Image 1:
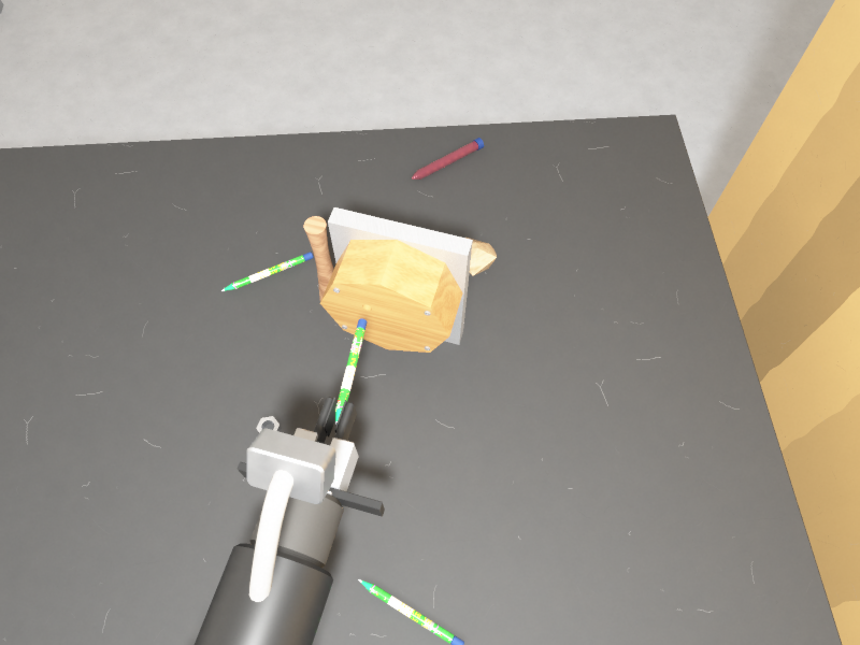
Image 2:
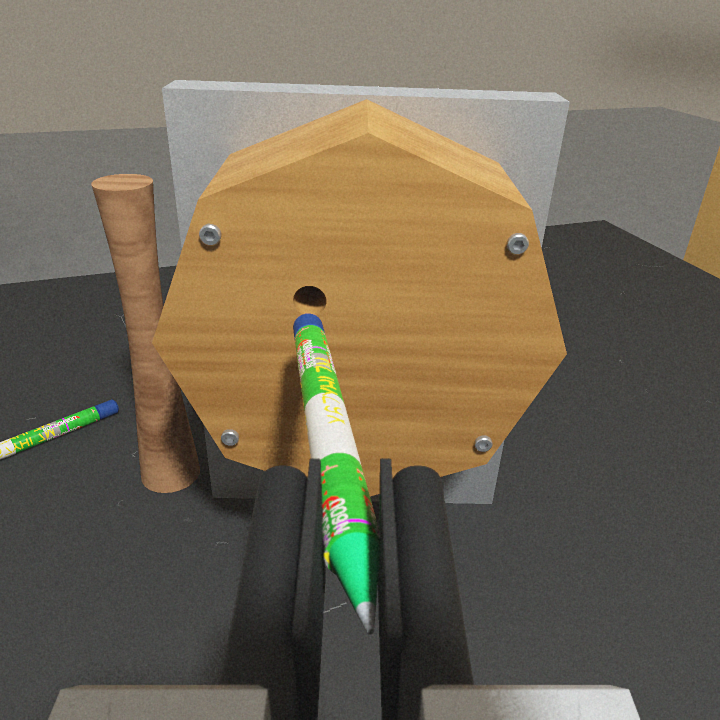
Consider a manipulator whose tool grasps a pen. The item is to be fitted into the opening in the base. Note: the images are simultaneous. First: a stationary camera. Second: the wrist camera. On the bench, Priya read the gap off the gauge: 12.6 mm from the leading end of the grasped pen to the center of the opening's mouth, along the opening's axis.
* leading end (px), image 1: (362, 320)
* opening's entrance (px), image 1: (367, 307)
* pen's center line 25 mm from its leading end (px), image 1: (357, 344)
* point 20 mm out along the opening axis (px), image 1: (359, 327)
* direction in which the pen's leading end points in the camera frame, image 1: [0.14, -0.78, 0.61]
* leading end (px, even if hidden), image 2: (307, 326)
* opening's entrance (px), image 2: (309, 300)
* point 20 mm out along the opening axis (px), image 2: (304, 337)
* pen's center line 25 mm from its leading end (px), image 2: (315, 362)
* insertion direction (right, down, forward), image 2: [0.00, -0.53, 0.85]
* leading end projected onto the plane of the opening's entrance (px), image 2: (310, 304)
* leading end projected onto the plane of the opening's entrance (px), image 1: (367, 308)
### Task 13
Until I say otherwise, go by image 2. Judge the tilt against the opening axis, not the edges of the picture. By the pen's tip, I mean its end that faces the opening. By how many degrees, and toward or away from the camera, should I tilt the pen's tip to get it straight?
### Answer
11.3 degrees, toward the camera.
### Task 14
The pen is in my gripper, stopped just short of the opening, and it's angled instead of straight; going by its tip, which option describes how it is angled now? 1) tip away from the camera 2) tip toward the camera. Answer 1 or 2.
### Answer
1
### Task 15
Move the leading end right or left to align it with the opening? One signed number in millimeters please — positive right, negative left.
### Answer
-0.4
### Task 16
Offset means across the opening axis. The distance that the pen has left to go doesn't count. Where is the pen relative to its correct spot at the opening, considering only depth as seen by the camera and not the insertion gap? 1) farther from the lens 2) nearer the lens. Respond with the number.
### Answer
1
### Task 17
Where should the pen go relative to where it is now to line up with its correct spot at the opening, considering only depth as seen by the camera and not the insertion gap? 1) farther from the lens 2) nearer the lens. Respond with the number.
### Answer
2
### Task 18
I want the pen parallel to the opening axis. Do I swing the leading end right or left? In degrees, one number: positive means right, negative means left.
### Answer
6.3
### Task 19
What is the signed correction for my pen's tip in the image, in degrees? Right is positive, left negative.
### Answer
6.3°
